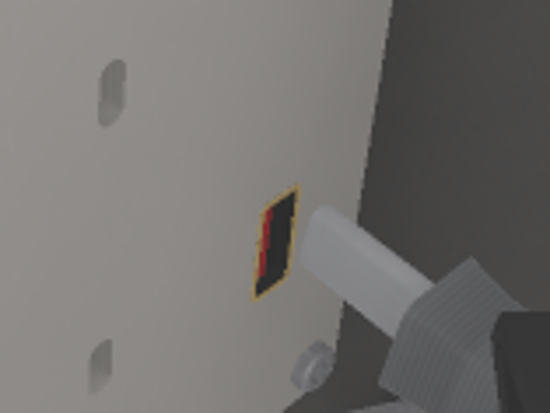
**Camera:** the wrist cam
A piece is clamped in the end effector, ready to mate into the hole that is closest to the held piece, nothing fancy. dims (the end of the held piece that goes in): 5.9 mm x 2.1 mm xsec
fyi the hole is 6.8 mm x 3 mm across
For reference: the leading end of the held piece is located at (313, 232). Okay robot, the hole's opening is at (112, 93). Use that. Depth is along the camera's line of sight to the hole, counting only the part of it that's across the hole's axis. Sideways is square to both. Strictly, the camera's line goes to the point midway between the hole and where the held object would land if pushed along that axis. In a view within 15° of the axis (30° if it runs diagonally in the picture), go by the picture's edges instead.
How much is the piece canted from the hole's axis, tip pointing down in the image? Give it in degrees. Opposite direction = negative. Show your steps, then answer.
Tip at (313, 232)
10 mm back along its center line: (429, 324)
If it were straight, that would be at (432, 314)
The difference has a component of 10.0 px down in the image
At about 14.85 px/mm, that's 10.0 / 14.85 = 0.7 mm
Its rear end leans asin(0.7 / 10) = 4° that way, so its tip points up in the image
Answer: -4

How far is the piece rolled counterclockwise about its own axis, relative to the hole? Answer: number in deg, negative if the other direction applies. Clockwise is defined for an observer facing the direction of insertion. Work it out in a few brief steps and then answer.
Across its tip, its midline runs from (303, 239) to (322, 226)
Matched to the hole, that would run from (303, 239) to (322, 225)
So it's rolled about 2° clockwise
Answer: -2

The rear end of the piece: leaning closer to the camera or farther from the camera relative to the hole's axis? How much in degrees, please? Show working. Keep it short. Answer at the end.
If it were straight, the piece would be seen about 66° from end-on
It's seen about 71° from end-on
Its rear end leans 71 - 66 = 5° farther from the camera, so its tip points closer to the camera
Answer: farther, 5 deg

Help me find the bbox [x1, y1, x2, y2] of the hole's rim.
[98, 59, 125, 126]

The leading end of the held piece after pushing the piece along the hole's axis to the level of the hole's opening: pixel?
(112, 94)
